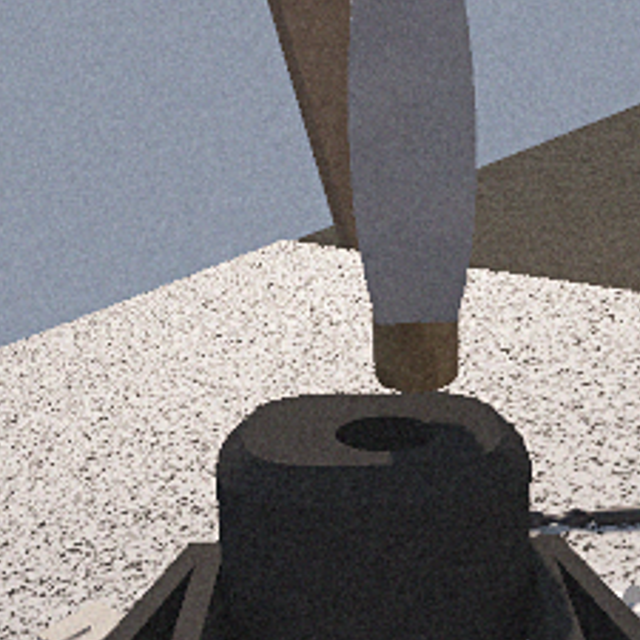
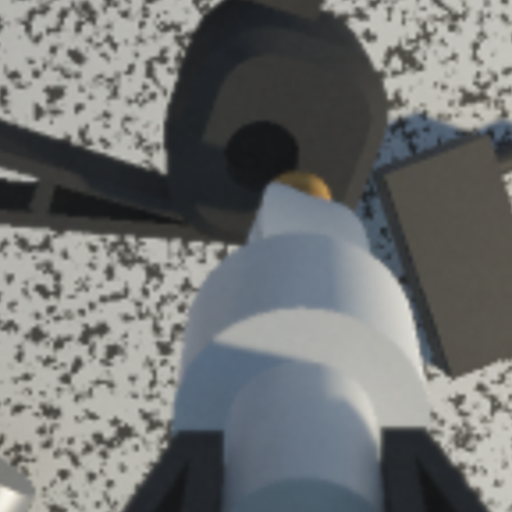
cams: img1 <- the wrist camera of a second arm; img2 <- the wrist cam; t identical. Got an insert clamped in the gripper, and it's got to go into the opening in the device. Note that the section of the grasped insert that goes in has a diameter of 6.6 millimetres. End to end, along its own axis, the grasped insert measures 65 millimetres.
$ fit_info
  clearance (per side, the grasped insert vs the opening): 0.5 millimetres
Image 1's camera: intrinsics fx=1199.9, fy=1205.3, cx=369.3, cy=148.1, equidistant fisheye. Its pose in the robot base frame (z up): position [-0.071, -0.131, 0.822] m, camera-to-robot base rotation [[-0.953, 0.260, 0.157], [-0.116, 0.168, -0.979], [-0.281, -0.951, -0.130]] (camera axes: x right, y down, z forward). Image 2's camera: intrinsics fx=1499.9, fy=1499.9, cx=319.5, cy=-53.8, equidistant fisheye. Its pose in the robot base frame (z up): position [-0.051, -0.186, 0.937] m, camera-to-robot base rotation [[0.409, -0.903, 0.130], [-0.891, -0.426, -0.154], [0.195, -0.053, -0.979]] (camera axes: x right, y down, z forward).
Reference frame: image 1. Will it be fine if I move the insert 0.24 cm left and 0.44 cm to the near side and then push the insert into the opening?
No. Tilt the insert's back end 7° to the far side, pivoting on its tip. Then make that move, and guide it straight in.
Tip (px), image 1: [416, 375]
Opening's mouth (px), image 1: [385, 433]
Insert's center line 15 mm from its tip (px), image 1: [411, 185]
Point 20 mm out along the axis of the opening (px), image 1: [381, 162]
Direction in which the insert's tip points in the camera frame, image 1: [0.04, 0.97, 0.24]
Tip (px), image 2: [297, 202]
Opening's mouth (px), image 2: [261, 156]
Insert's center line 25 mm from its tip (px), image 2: [299, 297]
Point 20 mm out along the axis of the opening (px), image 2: [281, 234]
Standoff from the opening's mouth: 0.31 cm
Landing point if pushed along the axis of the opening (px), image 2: [294, 191]
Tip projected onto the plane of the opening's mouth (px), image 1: [417, 412]
